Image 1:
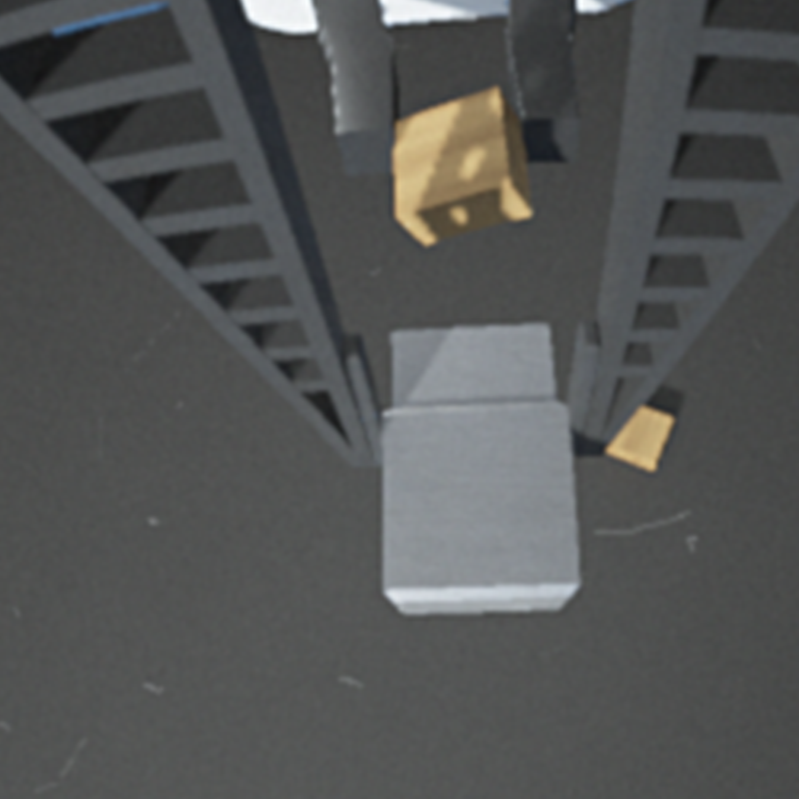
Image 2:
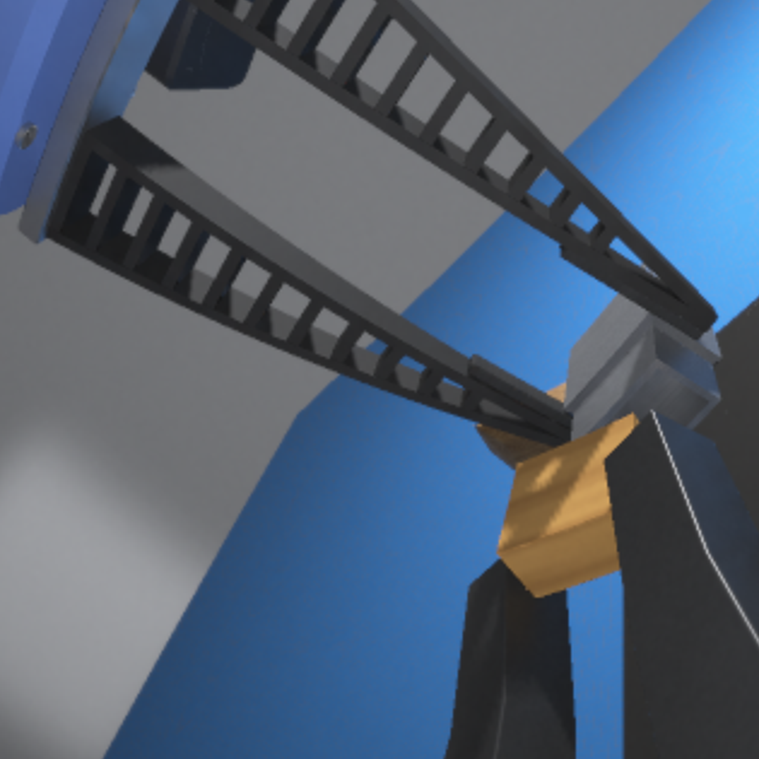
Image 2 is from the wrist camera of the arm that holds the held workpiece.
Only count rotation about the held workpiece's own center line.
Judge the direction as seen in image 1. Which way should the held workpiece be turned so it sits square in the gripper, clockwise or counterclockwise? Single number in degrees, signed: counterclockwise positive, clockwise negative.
-23

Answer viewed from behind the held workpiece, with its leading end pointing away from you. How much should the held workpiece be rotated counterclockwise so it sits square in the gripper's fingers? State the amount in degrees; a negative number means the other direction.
23

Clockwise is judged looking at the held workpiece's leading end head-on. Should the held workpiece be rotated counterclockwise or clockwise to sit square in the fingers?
clockwise

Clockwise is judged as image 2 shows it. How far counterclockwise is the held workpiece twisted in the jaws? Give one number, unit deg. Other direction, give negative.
-23
